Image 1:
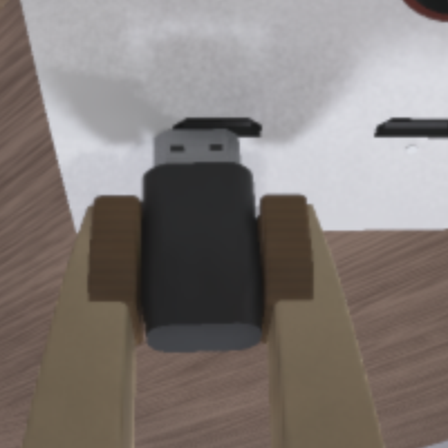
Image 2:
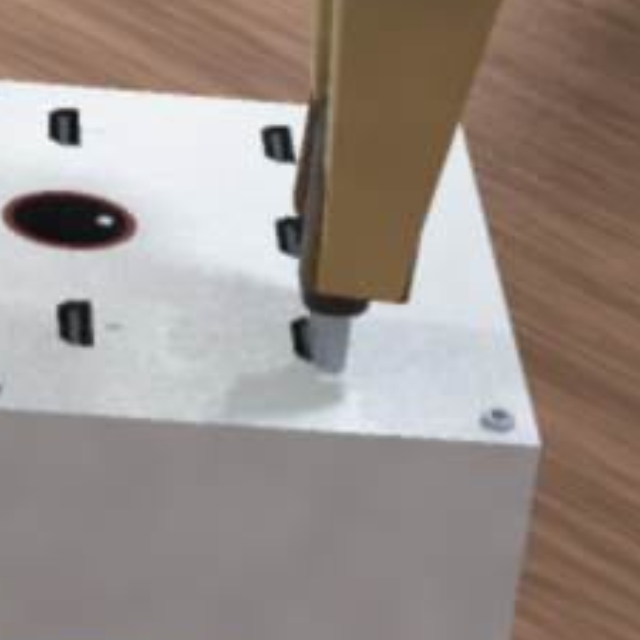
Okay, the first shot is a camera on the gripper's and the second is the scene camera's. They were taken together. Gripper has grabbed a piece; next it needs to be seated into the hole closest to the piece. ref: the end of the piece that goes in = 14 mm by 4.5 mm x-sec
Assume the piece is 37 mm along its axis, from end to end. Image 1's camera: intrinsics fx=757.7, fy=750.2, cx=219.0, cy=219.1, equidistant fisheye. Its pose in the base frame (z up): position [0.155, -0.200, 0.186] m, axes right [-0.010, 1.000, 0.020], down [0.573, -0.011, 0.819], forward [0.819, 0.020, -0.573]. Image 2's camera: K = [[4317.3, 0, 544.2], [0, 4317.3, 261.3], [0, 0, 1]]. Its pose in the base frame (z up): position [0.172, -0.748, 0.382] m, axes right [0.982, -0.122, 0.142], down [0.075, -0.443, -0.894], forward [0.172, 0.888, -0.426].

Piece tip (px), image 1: (195,137)
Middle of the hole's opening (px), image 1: (217,127)
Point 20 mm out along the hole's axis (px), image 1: (219,228)
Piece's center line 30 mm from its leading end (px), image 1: (202,296)
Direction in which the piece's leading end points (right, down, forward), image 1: [-0.05, -0.82, 0.57]
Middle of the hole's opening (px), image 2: (309,339)
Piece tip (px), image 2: (325,349)
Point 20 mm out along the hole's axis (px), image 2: (325,214)
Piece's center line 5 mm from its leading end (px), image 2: (329,318)
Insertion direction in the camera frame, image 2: [-0.14, 0.89, 0.43]
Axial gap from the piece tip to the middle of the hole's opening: 0.3 mm
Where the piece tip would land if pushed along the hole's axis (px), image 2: (324,351)
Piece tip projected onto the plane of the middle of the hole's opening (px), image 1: (195,136)
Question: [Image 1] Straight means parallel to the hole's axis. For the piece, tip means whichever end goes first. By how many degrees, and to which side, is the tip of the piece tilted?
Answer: 1.6° to the left
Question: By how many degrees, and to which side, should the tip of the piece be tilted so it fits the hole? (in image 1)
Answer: 1.6° to the right
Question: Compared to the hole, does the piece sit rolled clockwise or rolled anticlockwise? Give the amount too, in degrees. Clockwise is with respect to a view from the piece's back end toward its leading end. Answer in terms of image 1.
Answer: Clockwise, 0.4°
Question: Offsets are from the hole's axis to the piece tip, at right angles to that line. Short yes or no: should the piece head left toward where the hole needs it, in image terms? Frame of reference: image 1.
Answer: No
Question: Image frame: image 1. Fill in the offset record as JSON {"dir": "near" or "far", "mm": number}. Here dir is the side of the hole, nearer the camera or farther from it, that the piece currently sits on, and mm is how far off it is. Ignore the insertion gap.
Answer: {"dir": "far", "mm": 2.0}
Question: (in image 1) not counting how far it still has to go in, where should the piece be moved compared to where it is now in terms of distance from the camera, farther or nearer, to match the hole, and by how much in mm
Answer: nearer, 2.0 mm
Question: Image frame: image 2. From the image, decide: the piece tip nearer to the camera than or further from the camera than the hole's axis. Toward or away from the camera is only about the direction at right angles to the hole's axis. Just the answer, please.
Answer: Nearer
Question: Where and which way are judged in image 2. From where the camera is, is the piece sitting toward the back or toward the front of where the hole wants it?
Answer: front
